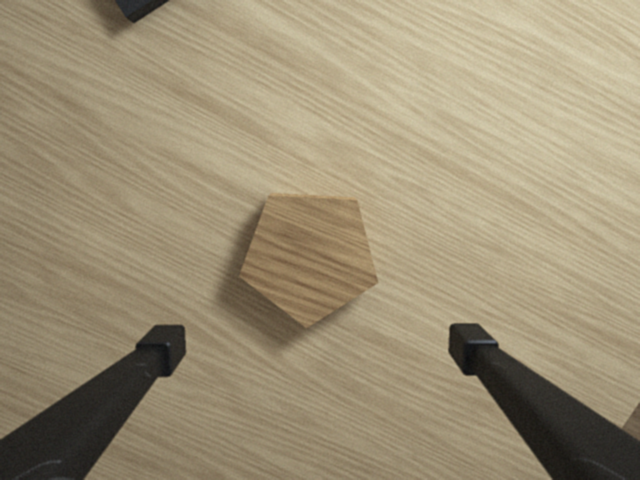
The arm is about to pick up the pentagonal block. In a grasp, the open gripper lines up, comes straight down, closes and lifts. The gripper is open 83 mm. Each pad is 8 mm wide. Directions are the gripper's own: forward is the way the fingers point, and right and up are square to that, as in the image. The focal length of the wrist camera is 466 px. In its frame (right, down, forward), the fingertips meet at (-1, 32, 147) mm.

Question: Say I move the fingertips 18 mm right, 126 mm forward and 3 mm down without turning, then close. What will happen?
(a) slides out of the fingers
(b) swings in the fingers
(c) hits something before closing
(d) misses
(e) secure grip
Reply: c

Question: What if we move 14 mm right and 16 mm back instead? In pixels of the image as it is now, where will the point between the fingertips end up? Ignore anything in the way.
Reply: (367, 359)

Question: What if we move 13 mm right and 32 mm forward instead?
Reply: (351, 308)

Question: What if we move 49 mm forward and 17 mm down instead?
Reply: (317, 333)

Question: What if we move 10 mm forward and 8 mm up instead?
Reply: (317, 304)
